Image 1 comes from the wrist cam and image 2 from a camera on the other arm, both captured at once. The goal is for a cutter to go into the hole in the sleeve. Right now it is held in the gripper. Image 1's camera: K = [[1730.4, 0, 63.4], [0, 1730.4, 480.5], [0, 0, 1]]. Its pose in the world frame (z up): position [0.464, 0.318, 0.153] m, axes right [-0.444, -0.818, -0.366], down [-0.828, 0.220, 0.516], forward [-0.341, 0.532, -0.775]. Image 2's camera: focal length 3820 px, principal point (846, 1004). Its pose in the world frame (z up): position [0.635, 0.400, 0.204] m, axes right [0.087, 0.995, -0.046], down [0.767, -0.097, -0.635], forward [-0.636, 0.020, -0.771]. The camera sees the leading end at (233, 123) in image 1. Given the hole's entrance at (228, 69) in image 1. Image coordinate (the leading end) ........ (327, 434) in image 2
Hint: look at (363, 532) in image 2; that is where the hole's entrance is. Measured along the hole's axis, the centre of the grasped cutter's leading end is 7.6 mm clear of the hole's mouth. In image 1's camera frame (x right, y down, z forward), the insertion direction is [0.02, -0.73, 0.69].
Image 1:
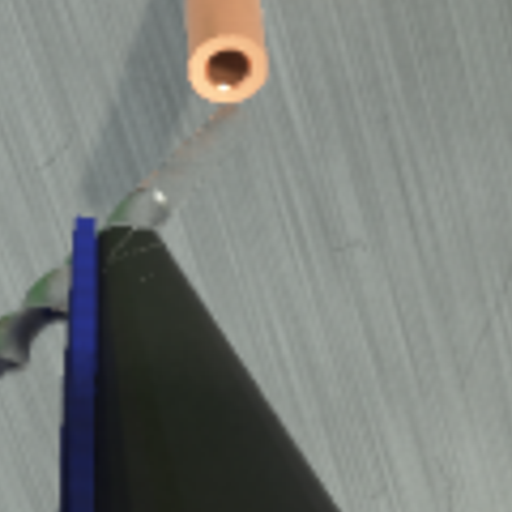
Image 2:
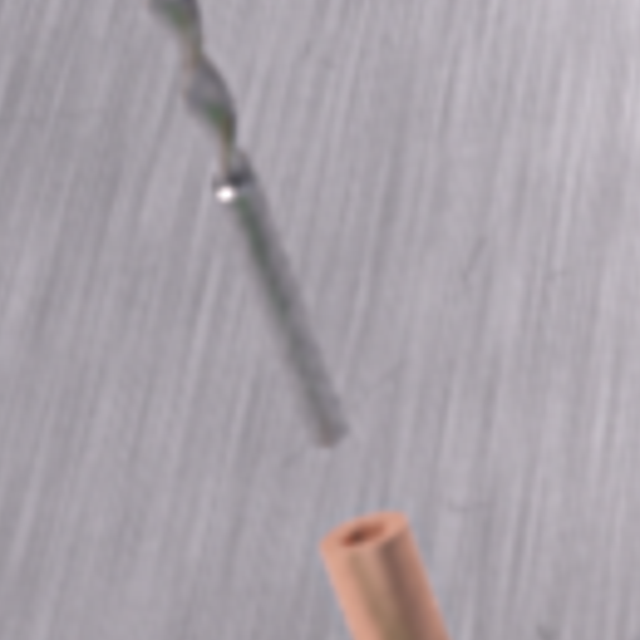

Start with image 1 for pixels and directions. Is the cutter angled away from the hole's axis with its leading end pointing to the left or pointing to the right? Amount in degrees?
Right, 15.0°
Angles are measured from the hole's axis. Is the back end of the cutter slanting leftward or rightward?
It slants leftward.
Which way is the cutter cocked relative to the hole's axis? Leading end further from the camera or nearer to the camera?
Further
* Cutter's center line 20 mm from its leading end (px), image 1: (162, 193)
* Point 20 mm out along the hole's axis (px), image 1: (241, 222)
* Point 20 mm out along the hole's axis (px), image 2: (266, 265)
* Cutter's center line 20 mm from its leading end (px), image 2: (251, 224)
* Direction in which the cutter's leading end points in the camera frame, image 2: [0.13, 0.55, 0.82]
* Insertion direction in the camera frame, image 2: [0.27, 0.84, 0.48]
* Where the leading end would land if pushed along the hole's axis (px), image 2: (363, 532)
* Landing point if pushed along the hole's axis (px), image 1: (228, 69)
